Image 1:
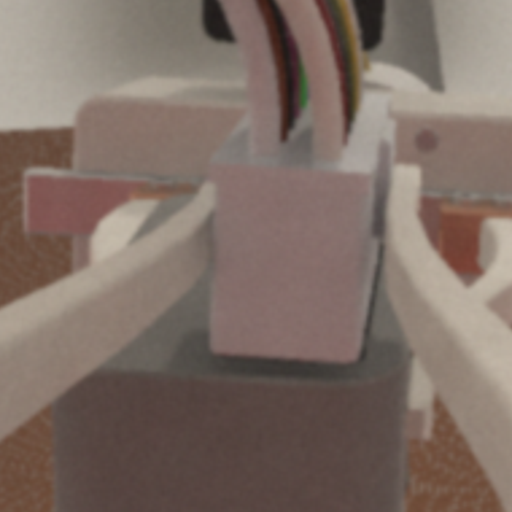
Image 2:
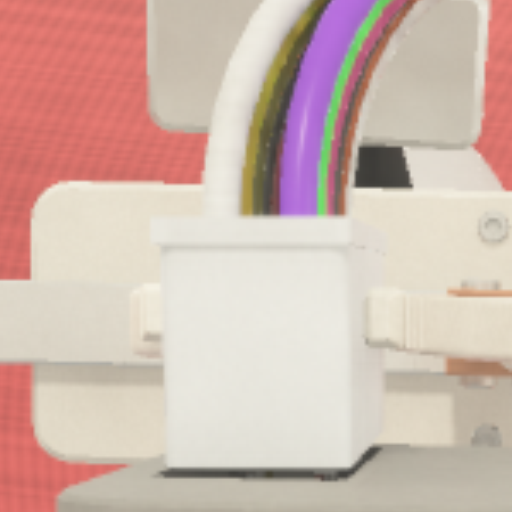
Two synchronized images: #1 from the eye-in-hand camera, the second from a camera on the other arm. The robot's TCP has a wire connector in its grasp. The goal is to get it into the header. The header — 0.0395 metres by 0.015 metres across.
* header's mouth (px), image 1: (308, 291)
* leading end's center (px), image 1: (304, 295)
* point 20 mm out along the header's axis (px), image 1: (313, 116)
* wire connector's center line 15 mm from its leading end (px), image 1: (310, 162)
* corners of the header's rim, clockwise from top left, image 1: (265, 235), (384, 241), (364, 364), (211, 356)
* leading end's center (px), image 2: (287, 449)
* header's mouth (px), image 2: (280, 460)
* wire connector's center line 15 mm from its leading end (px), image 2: (285, 275)
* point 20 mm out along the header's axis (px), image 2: (281, 222)
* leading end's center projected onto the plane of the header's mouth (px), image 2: (287, 457)
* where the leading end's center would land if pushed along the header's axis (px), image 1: (303, 301)
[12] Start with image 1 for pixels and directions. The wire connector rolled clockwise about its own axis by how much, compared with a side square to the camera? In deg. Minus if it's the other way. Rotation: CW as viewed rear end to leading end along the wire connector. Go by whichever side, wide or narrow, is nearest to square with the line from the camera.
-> 5.2
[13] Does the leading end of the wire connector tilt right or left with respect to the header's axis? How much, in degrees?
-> left, 1.1 degrees
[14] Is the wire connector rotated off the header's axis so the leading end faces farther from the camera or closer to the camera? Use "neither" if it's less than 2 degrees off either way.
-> neither
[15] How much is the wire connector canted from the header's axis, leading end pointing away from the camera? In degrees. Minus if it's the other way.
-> -1.3
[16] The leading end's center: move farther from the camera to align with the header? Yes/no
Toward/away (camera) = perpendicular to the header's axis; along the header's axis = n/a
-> yes
